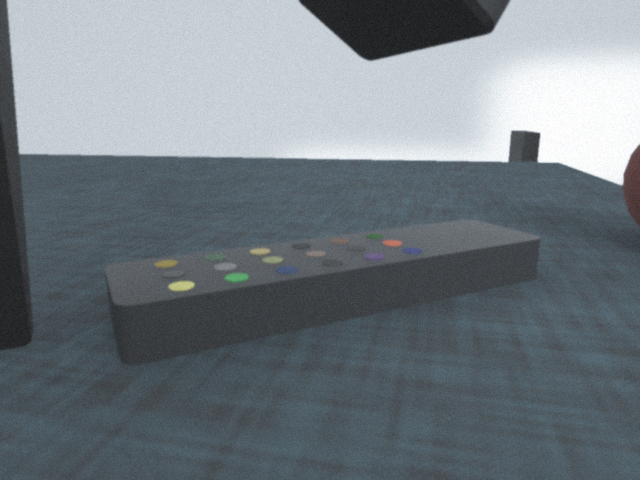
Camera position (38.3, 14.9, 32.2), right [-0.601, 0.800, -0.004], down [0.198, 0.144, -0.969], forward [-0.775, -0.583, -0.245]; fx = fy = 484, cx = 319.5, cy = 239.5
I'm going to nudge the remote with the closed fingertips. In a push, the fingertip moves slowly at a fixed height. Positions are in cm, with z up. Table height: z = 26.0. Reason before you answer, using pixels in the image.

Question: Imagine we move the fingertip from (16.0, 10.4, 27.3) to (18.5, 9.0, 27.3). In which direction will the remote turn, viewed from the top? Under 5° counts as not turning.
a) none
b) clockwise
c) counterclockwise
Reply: Center of mass: (345, 272)
Path: (544, 233) to (491, 240)
The line of the push goes through the center of mass.
That leaves almost no lever to turn it.
Answer: a
